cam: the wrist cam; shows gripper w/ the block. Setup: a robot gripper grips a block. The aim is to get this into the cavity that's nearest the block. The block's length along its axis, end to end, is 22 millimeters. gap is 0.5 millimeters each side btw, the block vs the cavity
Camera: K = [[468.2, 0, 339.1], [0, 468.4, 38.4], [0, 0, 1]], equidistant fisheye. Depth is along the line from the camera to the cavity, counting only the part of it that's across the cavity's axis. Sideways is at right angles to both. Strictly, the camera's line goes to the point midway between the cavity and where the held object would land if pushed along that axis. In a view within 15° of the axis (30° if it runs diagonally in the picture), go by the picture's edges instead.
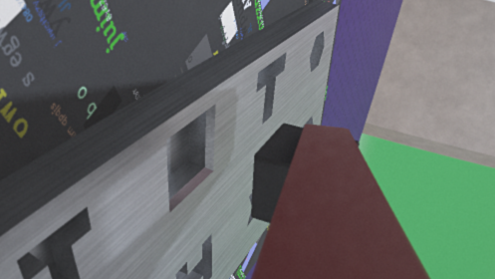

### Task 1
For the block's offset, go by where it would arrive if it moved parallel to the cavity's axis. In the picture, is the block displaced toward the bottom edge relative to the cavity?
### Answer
No
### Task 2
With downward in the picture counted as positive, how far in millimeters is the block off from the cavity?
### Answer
-4.3 mm
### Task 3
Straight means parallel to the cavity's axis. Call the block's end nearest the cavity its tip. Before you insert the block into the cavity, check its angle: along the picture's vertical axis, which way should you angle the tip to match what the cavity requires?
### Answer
Up
